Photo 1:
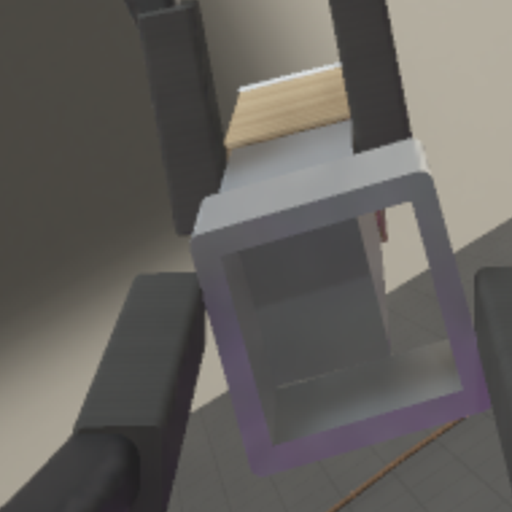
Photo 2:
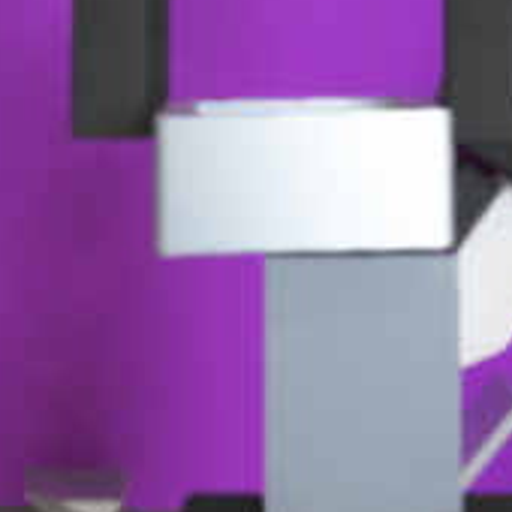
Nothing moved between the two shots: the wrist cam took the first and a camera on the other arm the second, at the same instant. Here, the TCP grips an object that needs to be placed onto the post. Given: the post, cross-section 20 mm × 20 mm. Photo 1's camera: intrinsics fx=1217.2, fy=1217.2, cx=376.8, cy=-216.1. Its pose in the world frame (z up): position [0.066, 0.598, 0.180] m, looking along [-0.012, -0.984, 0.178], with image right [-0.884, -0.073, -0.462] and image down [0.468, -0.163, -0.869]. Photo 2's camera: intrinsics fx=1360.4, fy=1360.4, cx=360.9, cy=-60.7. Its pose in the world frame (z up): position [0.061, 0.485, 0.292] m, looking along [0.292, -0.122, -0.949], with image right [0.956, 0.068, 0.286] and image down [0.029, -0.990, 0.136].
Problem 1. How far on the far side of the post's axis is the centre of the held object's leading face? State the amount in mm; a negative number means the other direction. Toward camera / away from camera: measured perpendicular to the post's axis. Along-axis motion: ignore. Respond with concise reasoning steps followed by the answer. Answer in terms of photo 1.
Photo 1: leading end at [340, 277], post at [298, 301]
Photo 2: leading end at [301, 229], post at [357, 241]
Let g be the gap along the axis, d the offset away from photo 1's camera, and s the offset to the right in photo 1
s ≈ 5.3 mm
In photo 1 it looks -3.1 mm out along the axis: 0.4 g + 0.92 d - 0.04 s = -3.1
In photo 2 it looks 1.3 mm out along the axis: 0.99 g + 0.15 d + 0.03 s = 1.3
Solving: g = 1.7 mm, d = -3.9 mm
Answer: -3.9

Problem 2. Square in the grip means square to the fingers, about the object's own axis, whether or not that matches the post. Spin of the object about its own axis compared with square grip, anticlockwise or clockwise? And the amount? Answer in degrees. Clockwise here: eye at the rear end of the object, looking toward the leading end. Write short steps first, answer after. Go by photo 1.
Across its leading end, its midline runs from [228, 309] to [451, 245]
Square in the fingers, that would run from [224, 279] to [455, 274]
So it's rolled about 15° anticlockwise
Answer: Anticlockwise, 15°

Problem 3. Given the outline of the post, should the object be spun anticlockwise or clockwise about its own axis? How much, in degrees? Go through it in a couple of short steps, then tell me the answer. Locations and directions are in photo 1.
Across its leading end, its midline runs from [228, 309] to [451, 245]
Matched to the post, that would run from [228, 306] to [451, 247]
So it's rolled about 1° anticlockwise
Answer: Clockwise, 1°

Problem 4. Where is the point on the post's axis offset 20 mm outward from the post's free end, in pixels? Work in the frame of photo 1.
[292, 377]

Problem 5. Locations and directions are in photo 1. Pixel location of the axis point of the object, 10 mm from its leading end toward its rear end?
[341, 311]

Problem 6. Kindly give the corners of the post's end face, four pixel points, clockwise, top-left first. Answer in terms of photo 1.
[203, 246], [354, 207], [391, 356], [241, 395]

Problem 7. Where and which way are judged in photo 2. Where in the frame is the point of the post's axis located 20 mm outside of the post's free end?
[357, 58]

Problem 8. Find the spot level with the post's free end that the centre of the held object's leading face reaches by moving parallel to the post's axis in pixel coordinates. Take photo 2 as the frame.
[301, 245]

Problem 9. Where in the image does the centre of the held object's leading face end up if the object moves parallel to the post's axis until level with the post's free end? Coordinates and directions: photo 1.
[340, 271]

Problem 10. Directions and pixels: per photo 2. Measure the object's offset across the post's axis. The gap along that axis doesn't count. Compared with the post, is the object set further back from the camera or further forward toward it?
Further forward
